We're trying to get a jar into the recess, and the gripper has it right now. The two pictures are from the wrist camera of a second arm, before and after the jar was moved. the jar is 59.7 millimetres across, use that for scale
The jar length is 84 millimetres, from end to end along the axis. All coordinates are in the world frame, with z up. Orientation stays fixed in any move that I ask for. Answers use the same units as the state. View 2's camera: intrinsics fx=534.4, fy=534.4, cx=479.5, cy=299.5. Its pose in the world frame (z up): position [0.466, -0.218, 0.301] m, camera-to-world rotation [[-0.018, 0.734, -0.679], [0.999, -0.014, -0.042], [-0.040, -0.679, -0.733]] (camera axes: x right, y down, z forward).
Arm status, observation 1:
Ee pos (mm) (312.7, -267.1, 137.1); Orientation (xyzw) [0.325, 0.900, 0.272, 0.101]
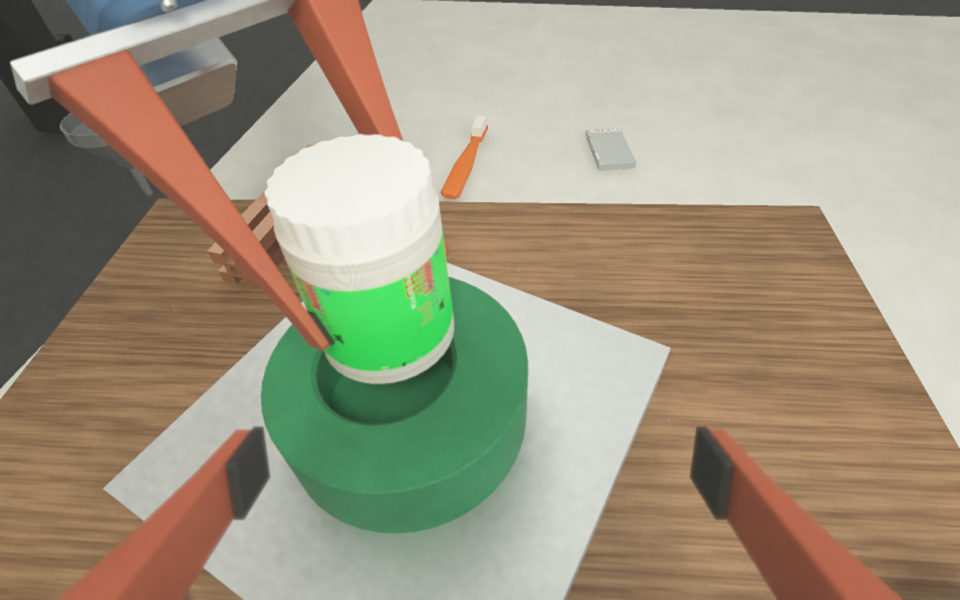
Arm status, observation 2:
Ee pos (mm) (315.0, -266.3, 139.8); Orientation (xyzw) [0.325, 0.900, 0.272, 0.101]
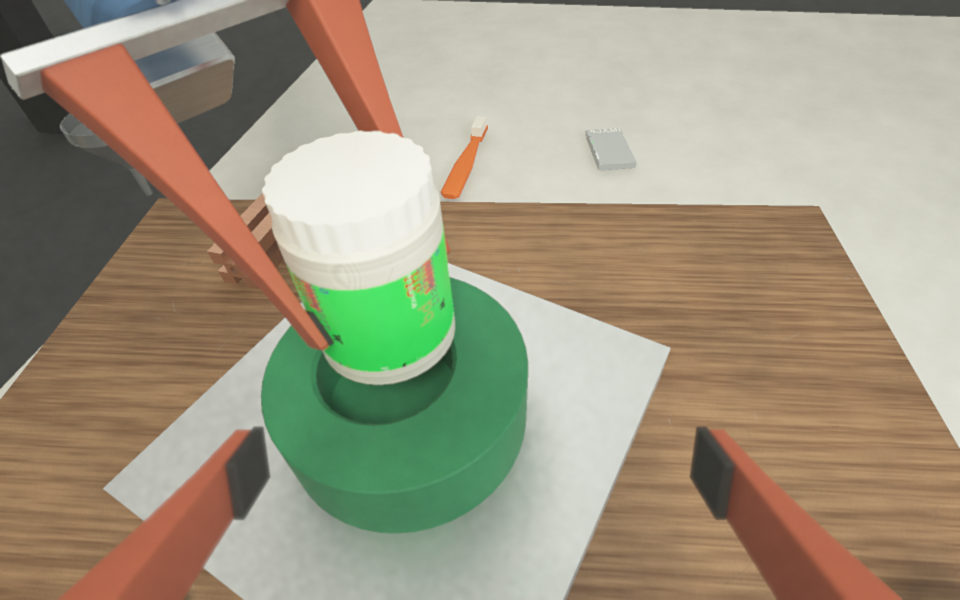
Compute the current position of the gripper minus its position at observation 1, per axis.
(2.3, 0.8, 2.7)

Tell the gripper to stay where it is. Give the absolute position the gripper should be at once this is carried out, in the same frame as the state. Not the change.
(315.0, -266.3, 139.8)

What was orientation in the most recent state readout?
[0.325, 0.900, 0.272, 0.101]
